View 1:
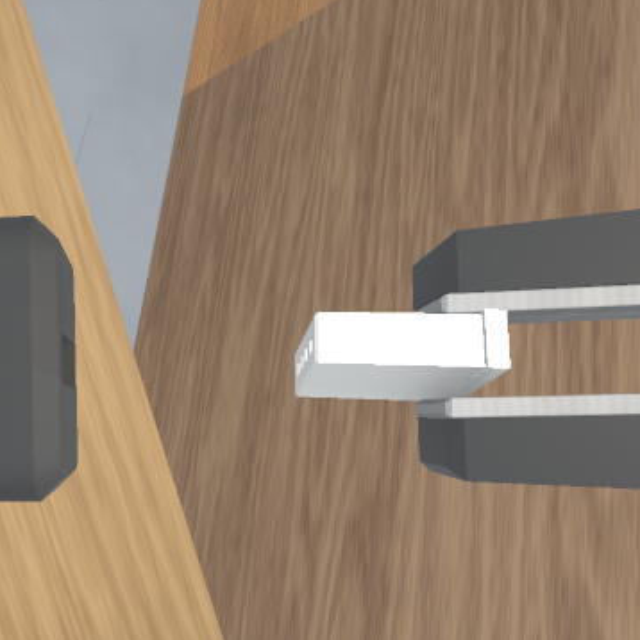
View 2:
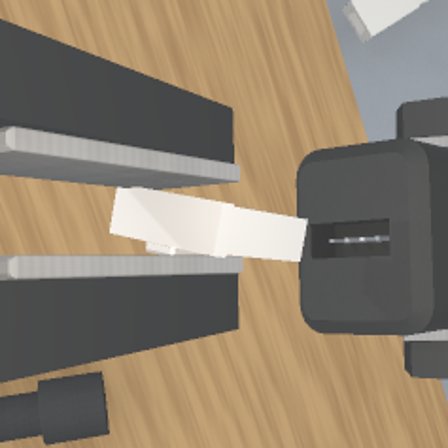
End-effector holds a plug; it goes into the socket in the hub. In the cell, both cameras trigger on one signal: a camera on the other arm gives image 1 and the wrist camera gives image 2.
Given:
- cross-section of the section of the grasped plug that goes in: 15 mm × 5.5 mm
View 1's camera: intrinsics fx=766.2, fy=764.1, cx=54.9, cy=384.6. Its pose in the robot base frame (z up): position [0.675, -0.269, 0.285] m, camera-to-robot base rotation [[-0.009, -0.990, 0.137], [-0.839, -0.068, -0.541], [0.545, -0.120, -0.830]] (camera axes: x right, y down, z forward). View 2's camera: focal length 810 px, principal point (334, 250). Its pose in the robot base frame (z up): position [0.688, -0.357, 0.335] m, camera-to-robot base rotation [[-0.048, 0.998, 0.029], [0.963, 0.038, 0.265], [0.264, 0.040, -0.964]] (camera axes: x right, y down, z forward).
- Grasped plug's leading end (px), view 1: (304, 357)
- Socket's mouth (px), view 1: (68, 362)
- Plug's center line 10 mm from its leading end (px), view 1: (398, 359)
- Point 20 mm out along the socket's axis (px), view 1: (237, 357)
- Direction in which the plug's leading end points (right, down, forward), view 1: [-0.98, -0.03, 0.17]
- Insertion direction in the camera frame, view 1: [-0.99, 0.02, 0.12]
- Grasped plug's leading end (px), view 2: (259, 231)
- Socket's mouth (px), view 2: (349, 239)
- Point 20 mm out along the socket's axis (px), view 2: (270, 237)
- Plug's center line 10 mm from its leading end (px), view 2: (209, 224)
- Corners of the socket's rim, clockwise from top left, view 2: (310, 224), (389, 218), (390, 255), (311, 259)
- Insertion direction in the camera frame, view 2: [0.57, 0.00, 0.82]
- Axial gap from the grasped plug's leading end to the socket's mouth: 26.9 mm
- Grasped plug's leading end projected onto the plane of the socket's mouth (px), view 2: (368, 235)
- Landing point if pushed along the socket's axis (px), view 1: (65, 363)
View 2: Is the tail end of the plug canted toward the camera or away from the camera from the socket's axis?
Toward
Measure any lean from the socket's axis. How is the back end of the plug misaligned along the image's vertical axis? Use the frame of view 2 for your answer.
Tilted up
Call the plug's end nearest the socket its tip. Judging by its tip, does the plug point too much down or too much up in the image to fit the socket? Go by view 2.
down
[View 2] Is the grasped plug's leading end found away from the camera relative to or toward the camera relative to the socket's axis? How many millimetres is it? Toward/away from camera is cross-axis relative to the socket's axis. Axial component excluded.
3.7 mm toward
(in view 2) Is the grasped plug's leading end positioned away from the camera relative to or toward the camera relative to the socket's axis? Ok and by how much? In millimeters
3.7 mm toward
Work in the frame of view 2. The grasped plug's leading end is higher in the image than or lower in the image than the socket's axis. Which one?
Higher
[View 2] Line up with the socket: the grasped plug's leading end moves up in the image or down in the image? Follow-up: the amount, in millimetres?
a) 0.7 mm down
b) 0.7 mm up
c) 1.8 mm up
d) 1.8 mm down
a
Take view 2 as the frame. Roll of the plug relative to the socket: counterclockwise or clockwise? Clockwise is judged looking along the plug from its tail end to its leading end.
Clockwise
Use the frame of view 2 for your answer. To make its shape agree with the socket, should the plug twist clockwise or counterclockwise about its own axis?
Counterclockwise
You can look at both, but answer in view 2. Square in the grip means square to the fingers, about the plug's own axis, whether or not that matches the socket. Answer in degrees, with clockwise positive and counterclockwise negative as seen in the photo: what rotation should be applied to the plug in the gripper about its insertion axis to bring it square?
-12.1°
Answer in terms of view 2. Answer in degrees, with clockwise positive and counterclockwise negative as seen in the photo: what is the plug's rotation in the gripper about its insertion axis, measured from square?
+12.1°
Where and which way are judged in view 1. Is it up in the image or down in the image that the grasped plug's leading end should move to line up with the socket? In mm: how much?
0.2 mm up
